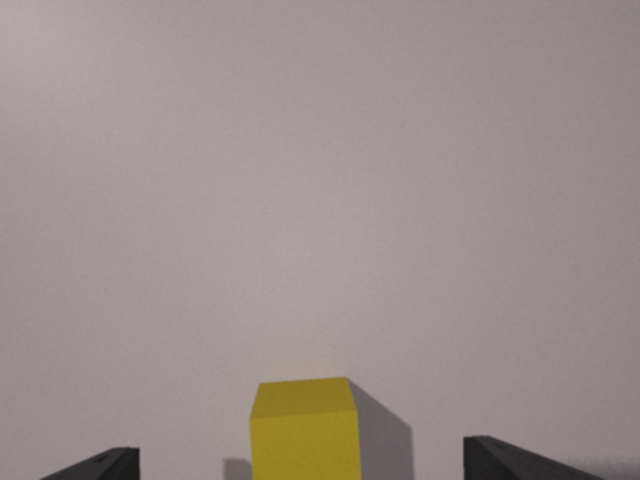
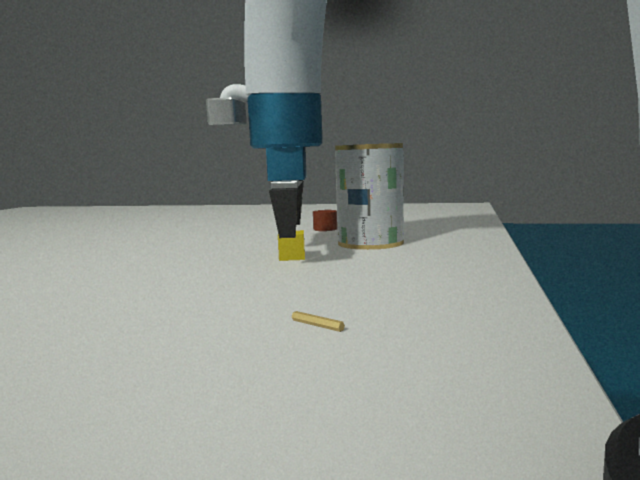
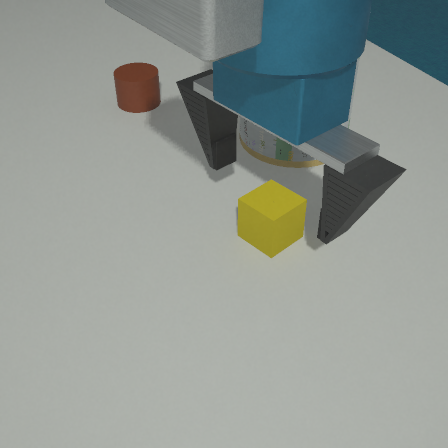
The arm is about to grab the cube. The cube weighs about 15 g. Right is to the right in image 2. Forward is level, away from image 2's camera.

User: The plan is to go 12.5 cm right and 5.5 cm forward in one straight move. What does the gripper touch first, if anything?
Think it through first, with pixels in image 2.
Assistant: Path of the gripper's tip: [290, 230] to [406, 218]
Height above the table: 2.8 cm to 2.8 cm
After 3.9 cm, the body of the gripper hits the can at [344, 145].
Answer: The can
